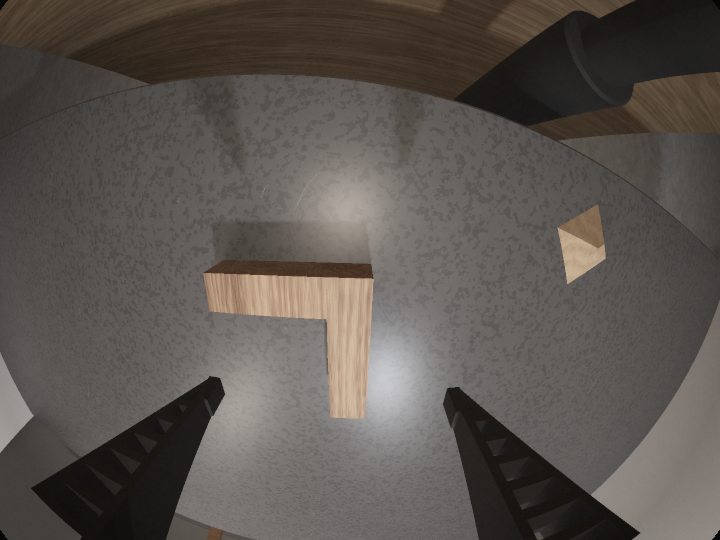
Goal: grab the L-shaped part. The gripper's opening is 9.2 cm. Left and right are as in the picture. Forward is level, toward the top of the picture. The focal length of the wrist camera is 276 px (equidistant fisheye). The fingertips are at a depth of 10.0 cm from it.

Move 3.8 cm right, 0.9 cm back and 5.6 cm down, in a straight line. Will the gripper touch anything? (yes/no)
no
